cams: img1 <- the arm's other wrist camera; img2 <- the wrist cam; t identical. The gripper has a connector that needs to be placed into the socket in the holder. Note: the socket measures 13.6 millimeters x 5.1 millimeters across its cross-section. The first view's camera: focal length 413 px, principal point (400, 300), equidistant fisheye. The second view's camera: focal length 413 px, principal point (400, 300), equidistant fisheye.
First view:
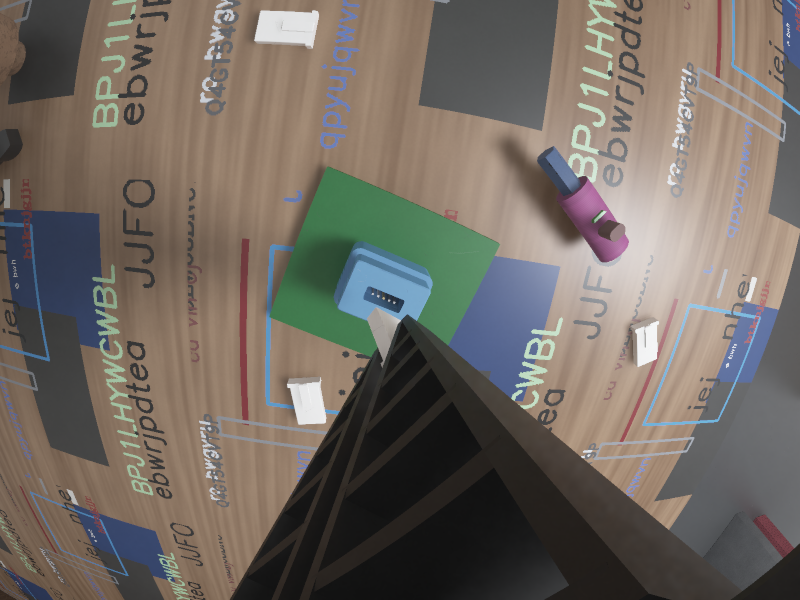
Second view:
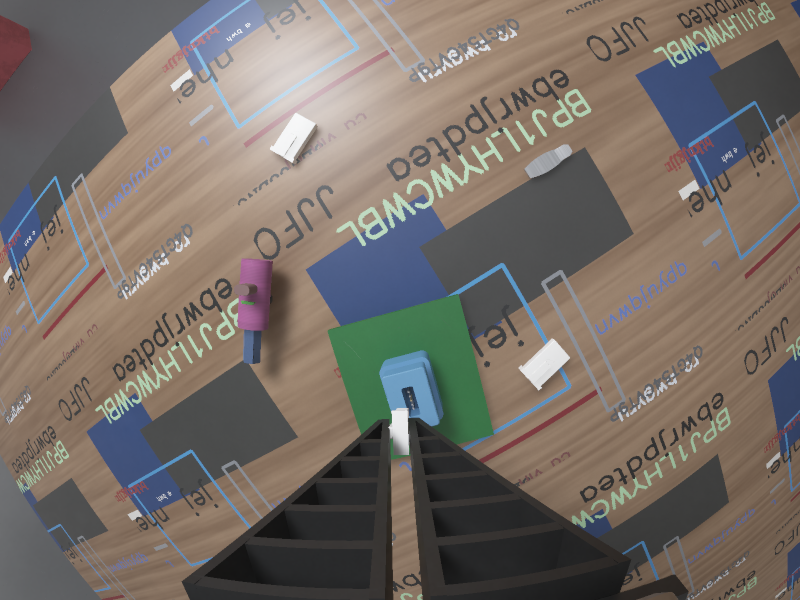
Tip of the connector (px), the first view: (389, 322)
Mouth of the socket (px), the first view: (383, 299)
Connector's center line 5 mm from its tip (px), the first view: (393, 332)
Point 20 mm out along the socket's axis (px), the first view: (385, 322)
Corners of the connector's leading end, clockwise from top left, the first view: (375, 306), (410, 325), (401, 336), (366, 318)
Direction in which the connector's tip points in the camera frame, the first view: [-0.27, -0.49, 0.83]
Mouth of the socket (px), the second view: (410, 401)
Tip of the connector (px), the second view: (403, 425)
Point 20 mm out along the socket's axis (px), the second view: (408, 419)
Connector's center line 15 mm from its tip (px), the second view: (401, 430)
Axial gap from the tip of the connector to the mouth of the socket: 24 mm
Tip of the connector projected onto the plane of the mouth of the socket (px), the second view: (406, 402)
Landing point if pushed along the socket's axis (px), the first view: (386, 294)
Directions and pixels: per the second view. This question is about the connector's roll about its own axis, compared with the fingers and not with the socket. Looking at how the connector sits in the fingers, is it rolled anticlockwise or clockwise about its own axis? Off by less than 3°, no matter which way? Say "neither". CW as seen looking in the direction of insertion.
neither
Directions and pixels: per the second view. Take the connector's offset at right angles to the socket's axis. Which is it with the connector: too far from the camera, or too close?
Too far from the camera, 1 mm.
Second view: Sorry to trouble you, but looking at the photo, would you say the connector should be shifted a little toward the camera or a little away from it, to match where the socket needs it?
toward
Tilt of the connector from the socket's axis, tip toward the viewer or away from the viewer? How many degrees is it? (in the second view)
17° away
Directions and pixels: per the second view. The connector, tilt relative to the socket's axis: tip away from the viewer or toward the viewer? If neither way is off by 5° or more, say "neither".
Away
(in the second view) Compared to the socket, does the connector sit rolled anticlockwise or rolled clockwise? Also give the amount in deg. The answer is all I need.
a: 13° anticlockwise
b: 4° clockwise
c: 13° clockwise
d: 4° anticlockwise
c
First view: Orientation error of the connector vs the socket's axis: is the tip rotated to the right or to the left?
Left
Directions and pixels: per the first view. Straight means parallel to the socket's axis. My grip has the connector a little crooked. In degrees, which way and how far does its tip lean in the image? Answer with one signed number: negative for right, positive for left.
11°
